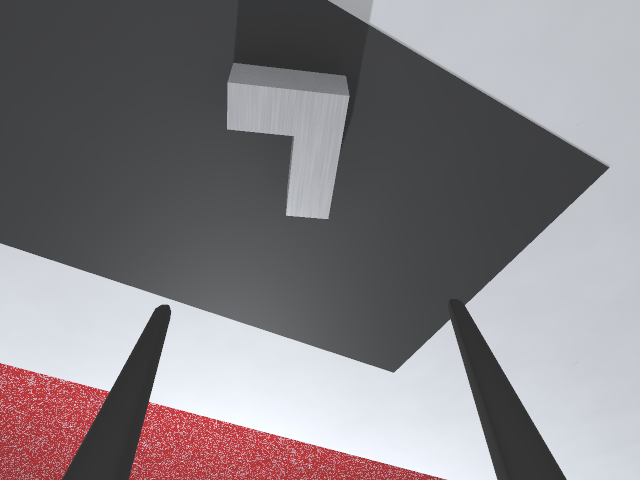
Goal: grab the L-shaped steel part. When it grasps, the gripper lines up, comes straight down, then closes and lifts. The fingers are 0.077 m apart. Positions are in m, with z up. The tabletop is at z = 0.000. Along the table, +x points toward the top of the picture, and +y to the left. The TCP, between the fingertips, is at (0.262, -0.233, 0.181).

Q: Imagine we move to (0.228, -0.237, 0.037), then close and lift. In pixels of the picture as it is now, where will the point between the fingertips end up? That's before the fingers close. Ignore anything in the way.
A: (315, 154)

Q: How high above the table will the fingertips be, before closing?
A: 0.037 m

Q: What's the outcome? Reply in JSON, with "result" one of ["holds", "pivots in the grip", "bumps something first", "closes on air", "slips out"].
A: {"result": "closes on air"}

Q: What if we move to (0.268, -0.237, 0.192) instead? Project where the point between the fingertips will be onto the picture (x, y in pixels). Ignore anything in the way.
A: (325, 321)

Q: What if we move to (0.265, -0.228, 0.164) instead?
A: (295, 259)

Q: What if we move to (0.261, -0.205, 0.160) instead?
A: (217, 260)

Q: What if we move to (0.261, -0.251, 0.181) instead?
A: (375, 306)
